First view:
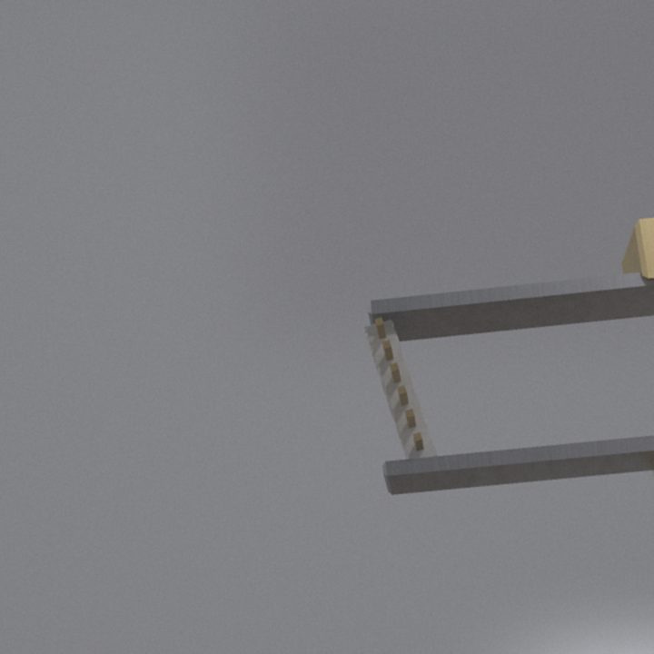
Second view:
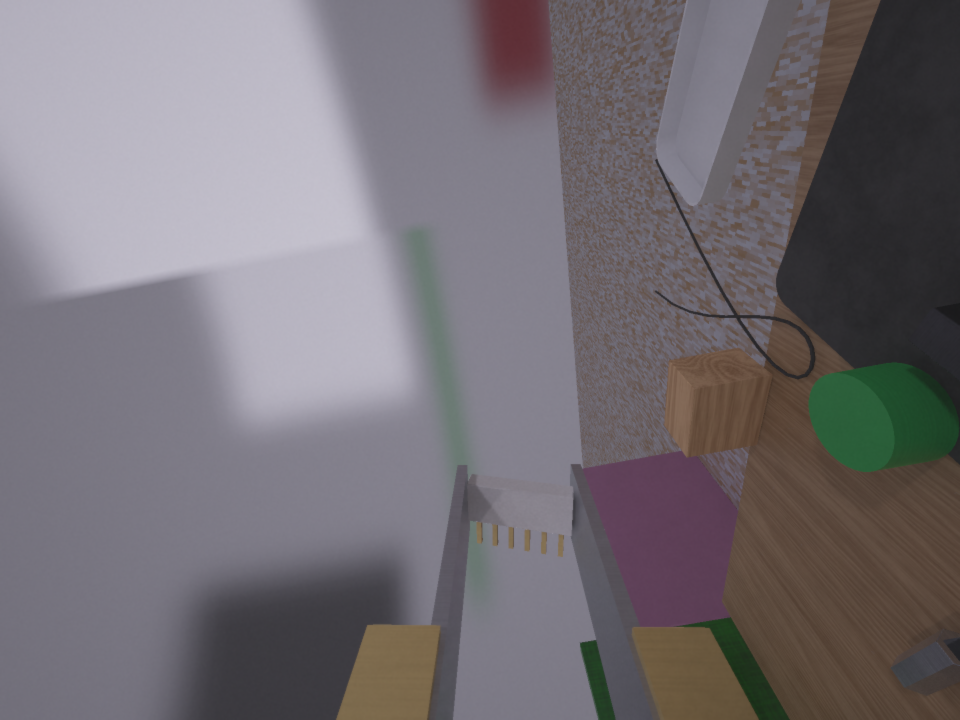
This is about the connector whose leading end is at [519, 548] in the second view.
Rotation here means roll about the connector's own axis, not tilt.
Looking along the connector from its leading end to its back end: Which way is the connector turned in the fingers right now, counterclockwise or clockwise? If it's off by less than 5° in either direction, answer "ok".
counterclockwise
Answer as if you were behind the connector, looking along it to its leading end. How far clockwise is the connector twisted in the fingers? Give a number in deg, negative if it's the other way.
12
